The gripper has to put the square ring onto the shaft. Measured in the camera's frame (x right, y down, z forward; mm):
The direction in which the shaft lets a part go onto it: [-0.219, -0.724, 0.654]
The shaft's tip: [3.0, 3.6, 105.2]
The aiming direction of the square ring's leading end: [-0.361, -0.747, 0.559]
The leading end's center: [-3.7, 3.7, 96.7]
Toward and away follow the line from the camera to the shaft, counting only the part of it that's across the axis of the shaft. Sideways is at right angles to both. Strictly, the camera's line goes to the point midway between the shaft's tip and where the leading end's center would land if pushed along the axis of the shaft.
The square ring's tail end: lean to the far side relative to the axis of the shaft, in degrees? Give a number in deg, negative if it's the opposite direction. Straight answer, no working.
6
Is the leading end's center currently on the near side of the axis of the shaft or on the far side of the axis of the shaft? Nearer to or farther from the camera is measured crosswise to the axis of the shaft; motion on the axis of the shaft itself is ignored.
near side
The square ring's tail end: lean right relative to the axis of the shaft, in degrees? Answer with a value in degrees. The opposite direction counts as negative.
7
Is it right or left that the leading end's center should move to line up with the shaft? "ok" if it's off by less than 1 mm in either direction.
right
